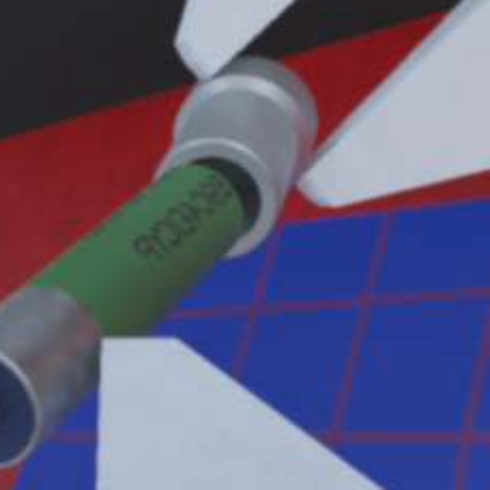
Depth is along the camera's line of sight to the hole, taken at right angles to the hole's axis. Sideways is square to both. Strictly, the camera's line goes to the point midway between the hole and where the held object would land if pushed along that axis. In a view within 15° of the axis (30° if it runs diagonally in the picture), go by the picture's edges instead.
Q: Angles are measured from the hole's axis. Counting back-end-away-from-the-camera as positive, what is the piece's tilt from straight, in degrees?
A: 5 degrees

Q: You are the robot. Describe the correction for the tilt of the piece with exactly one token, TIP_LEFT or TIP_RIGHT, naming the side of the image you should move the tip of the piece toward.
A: TIP_LEFT

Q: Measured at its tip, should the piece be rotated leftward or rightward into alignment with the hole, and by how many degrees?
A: Leftward, 11°

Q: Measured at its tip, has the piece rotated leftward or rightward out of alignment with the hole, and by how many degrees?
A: Rightward, 11°

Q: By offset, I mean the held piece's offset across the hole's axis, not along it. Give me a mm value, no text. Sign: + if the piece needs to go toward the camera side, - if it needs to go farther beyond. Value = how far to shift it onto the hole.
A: -5.7

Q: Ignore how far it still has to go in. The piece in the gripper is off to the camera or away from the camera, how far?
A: To the camera, 5.7 mm.

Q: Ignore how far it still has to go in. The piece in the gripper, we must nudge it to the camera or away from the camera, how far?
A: Away from the camera, 5.7 mm.
